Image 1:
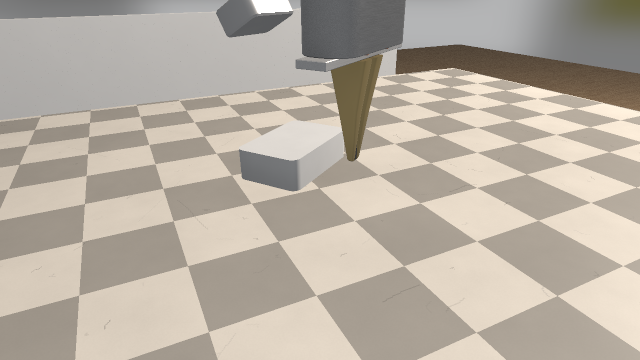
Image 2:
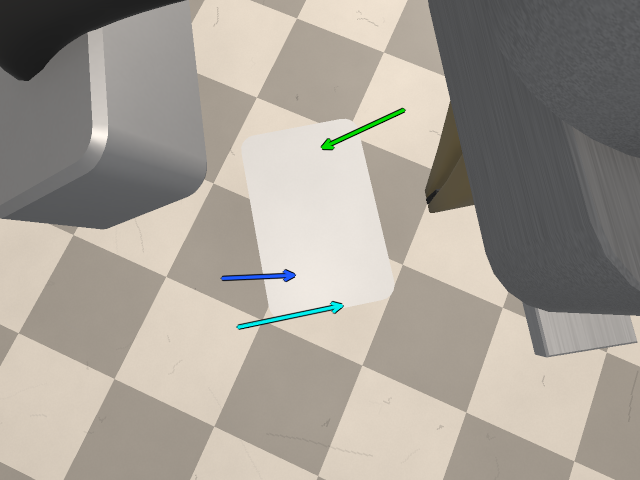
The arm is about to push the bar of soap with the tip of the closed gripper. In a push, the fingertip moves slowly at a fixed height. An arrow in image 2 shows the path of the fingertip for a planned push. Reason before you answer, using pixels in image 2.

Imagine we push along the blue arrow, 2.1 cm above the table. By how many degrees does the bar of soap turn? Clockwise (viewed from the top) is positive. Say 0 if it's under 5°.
Center of mass: [315, 220]
Path: [222, 278] to [293, 275]
Looking along the push, its line passes 2.8 cm right of the center of mass.
Pushing on the right turns it counterclockwise.
Answer: -14
